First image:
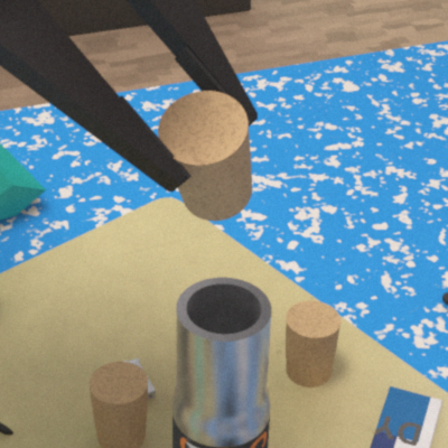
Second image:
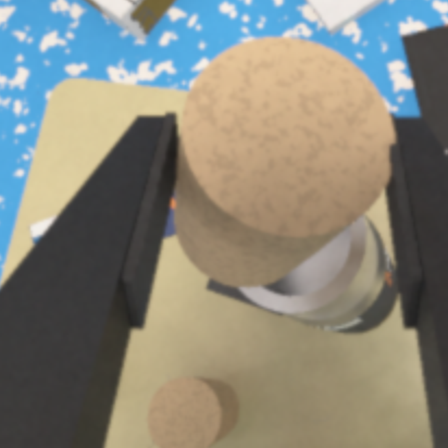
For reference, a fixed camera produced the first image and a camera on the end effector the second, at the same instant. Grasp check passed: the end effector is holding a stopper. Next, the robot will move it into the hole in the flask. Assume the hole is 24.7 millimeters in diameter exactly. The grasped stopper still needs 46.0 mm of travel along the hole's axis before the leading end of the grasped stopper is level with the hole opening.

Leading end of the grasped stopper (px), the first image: x=216, y=190
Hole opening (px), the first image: x=223, y=308
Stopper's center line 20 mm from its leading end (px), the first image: x=208, y=153
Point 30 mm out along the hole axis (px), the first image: x=225, y=235
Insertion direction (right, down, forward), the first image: [0.00, 0.82, 0.57]
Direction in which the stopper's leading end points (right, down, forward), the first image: [0.14, 0.54, 0.83]
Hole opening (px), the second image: x=293, y=237
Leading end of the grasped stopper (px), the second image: x=244, y=218
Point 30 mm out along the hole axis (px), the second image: x=264, y=213
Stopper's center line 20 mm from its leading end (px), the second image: x=269, y=172
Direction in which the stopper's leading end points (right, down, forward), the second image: [-0.25, 0.39, 0.89]
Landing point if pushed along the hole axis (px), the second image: x=295, y=254
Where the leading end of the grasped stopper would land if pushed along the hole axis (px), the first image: x=214, y=304
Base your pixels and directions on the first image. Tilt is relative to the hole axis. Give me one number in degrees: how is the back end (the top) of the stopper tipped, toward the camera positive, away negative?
+23°
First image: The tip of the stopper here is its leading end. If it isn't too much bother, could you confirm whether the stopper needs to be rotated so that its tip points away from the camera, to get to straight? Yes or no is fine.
No
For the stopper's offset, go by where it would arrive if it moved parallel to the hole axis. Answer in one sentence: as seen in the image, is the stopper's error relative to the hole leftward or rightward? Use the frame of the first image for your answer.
Its error is leftward.
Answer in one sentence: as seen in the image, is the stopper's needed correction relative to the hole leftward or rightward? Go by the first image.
Its needed correction is rightward.
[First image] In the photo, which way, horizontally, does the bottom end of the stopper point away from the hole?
Right
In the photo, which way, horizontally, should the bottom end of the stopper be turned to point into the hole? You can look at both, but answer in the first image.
Left
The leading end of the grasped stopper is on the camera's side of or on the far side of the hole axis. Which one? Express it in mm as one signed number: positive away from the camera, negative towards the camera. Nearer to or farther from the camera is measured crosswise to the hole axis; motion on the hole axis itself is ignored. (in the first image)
+2
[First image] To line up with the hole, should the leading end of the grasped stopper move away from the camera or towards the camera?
Towards
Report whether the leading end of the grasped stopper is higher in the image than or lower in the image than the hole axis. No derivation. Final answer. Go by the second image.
Lower
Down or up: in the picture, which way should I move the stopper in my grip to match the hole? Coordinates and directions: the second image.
up
